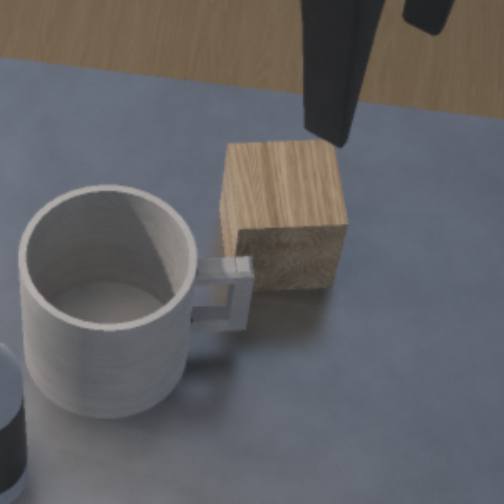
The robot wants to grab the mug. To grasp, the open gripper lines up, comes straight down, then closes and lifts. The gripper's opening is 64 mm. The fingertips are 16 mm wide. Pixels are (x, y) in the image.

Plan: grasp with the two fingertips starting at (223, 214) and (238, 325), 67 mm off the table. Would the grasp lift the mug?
No.
